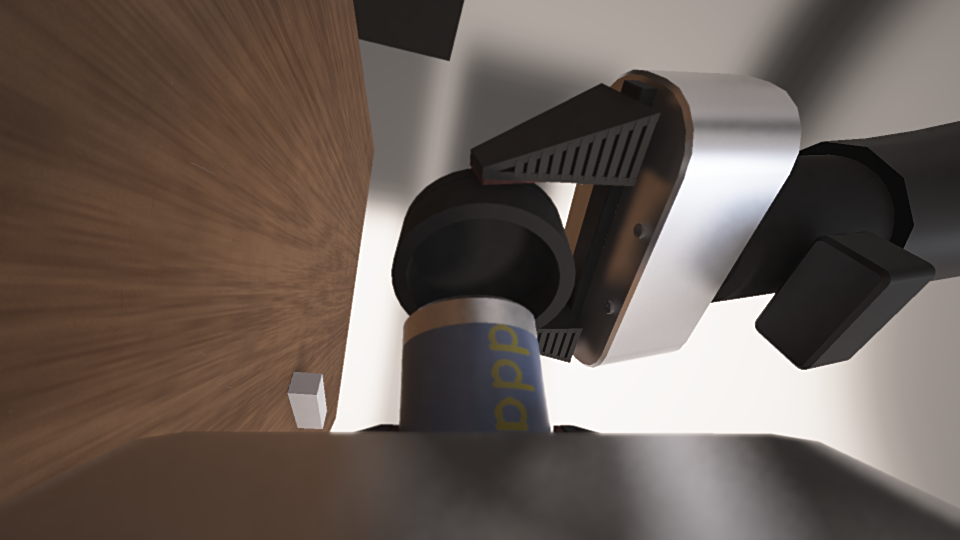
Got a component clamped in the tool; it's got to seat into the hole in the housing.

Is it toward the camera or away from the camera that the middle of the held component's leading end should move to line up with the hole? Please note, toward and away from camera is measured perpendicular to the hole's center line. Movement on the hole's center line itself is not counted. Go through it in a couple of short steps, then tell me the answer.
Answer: Leading end at (469, 322), hole at (483, 283)
Gap along the axis ≈ 11.2 mm
Pushed straight in, it lands at (469, 297)
Its miss has a component of 13.6 px away from the camera
Scale that way ≈ 2.28 px/mm
Offset = 13.6 / 2.28 = 6.0 mm
So: Toward

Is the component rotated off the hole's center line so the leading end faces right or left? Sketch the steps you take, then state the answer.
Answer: Leading end at (469, 322)
30 mm back along its center line: (474, 424)
If it were straight, that would be at (467, 410)
The difference has a component of 7.3 px right
At about 3.87 px/mm, that's 7.3 / 3.87 = 1.9 mm
Its back end leans asin(1.9 / 30) = 4° that way, so its leading end points left
So: Left

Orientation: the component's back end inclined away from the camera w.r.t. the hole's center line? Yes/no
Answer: Yes

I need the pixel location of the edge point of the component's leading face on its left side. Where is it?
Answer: (410, 325)

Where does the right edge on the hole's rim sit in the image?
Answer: (559, 284)

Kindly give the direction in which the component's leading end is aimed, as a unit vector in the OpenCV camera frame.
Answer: [-0.07, -0.85, 0.52]

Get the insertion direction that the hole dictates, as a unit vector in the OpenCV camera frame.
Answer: [-0.01, -0.63, 0.78]
